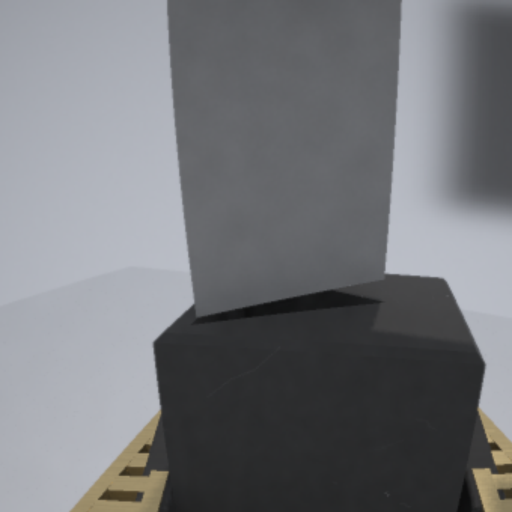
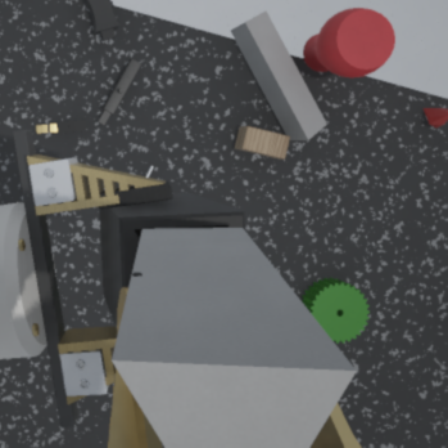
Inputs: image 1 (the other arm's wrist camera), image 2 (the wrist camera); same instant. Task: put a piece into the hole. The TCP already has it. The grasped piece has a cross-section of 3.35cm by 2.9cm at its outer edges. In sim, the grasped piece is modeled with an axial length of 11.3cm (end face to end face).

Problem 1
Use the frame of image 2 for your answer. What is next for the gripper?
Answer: Swing the piece's back end 13 degrees to the right, pivoting on its tip. Move the piece 0.003 m to the left. Then push it straight in.

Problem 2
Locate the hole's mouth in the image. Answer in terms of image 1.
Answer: [274, 296]

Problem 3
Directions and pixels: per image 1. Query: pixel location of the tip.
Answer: [276, 272]

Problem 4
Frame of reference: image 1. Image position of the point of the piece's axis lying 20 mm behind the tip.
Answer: [273, 164]

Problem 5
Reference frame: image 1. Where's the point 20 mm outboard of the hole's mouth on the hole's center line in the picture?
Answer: [274, 183]

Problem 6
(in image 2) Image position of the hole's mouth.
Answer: [182, 255]

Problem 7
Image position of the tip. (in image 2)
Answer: [192, 256]

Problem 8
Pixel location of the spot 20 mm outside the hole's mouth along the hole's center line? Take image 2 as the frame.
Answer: [198, 268]

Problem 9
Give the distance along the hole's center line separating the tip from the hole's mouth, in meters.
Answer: 0.004

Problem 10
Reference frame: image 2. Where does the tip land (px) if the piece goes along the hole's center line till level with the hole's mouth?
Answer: [190, 254]

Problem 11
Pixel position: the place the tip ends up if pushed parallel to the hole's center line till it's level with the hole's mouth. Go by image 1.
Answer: [276, 292]

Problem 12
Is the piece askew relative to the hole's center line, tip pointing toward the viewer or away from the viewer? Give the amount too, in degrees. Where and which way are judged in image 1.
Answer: 12 degrees away

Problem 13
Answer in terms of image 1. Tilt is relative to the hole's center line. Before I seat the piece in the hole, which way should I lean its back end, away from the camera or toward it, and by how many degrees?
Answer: Away from the camera, by 12 degrees.
